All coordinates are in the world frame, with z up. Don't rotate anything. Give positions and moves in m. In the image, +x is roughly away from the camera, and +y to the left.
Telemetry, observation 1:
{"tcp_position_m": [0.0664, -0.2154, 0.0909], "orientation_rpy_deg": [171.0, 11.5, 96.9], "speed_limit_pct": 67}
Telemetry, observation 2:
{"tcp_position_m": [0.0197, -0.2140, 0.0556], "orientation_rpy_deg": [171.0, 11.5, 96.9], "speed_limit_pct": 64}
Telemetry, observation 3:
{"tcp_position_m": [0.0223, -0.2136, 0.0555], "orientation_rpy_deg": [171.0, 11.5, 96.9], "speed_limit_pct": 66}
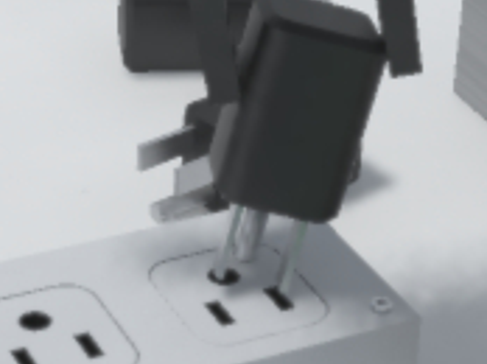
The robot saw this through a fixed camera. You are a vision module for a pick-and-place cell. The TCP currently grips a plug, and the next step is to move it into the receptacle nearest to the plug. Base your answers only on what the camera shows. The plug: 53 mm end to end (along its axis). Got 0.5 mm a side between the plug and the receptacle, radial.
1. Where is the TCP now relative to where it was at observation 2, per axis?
[0.0026, 0.0004, -0.0001]

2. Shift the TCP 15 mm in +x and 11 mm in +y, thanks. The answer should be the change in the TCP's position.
[0.0150, 0.0110, 0.0000]

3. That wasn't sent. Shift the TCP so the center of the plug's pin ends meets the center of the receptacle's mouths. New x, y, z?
[0.0172, -0.2123, 0.0537]
